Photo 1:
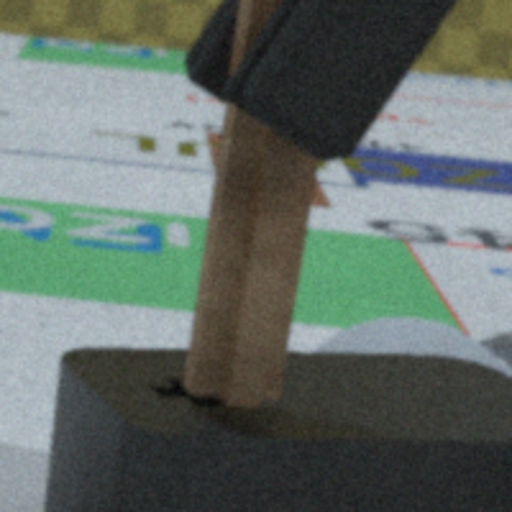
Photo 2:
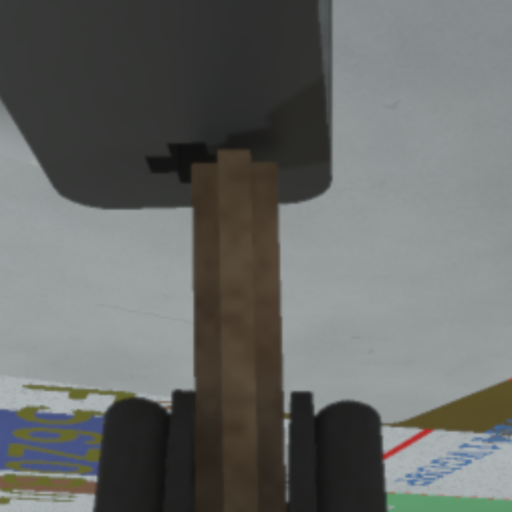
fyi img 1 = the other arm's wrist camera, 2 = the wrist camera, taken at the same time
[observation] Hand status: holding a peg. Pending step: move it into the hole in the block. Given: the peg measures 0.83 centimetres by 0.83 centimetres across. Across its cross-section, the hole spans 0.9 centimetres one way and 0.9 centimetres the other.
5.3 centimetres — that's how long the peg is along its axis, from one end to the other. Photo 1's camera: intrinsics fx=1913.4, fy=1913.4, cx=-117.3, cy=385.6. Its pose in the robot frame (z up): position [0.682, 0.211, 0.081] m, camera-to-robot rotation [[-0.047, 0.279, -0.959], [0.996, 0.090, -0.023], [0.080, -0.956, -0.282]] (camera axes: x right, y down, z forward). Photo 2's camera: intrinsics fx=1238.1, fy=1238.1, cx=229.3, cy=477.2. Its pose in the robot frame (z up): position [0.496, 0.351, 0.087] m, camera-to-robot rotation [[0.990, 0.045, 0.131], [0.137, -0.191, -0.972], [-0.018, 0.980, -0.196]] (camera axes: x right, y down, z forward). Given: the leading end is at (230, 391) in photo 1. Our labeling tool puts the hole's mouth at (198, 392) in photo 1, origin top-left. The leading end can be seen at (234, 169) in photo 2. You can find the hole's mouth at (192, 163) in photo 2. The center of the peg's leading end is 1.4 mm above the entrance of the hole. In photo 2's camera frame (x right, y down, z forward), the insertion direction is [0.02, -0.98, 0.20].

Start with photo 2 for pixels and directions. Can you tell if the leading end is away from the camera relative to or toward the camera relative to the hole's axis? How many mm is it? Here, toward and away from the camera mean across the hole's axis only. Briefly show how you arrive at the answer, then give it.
Photo 2: leading end at (234, 169), hole at (192, 163)
Photo 1: leading end at (230, 391), hole at (198, 392)
Let g be the gap along the axis, d the offset away from photo 2's camera, and s the offset to the right in photo 2
s ≈ 4.2 mm
In photo 2 it looks 0.5 mm out along the axis: 0.9 g + 0.43 d - 0.01 s = 0.5
In photo 1 it looks 2.9 mm across the axis (right is positive): -0.97 d + 0.26 s = 2.9
Solving: g = 1.5 mm, d = -1.9 mm
Final answer: toward, 1.9 mm

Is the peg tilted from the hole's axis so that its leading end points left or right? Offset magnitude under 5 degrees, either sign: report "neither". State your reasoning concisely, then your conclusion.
Leading end at (234, 169)
30 mm back along its center line: (240, 469)
If it were straight, that would be at (228, 470)
The difference has a component of 11.4 px right
At about 10.76 px/mm, that's 11.4 / 10.76 = 1.1 mm
Its rear end leans asin(1.1 / 30) = 2° that way, so its leading end points left
Final answer: neither
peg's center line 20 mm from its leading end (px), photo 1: (264, 179)
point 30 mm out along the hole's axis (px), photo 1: (241, 74)
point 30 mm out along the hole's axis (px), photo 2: (184, 458)
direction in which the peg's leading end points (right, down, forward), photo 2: [-0.02, -0.98, 0.21]
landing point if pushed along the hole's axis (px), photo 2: (234, 156)
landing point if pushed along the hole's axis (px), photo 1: (228, 406)

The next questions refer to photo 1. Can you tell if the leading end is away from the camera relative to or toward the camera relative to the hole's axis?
toward

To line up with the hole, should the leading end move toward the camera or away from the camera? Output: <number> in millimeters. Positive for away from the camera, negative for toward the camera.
+3.5

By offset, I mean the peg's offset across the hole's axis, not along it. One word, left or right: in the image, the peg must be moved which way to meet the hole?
left

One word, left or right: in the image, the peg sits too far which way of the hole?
right

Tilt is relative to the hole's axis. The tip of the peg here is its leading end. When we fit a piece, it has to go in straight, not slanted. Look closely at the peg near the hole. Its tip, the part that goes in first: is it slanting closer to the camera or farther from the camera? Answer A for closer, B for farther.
B

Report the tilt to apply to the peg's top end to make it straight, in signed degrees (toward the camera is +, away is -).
-2°

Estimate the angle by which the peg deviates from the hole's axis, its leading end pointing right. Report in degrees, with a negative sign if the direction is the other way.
-1
